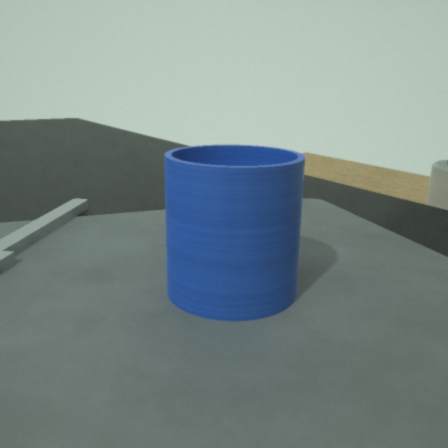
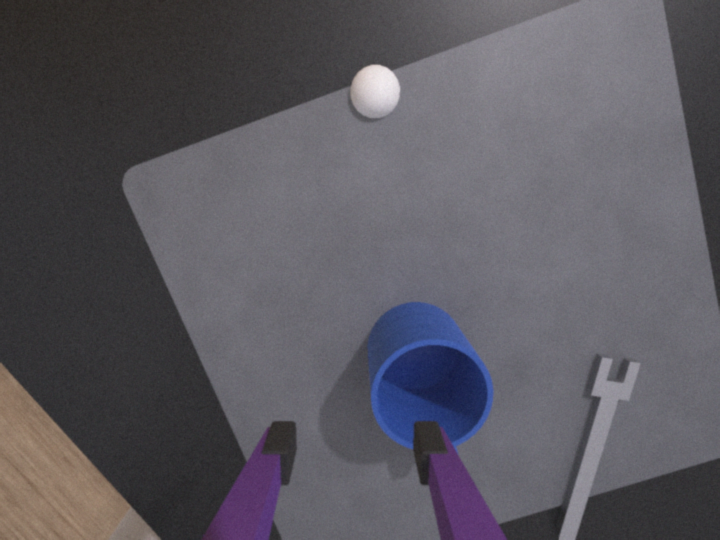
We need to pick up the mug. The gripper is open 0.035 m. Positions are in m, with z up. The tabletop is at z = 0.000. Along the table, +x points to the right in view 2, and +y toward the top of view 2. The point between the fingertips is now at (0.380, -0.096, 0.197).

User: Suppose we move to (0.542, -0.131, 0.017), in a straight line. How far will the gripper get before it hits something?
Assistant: All the way

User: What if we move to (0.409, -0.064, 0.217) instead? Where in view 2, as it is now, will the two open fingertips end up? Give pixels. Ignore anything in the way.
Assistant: (402, 362) and (547, 363)

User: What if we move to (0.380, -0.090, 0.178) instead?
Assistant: (303, 389) and (406, 389)

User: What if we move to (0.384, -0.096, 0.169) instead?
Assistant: (318, 390) and (413, 390)

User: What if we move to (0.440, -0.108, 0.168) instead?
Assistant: (468, 417) and (561, 417)
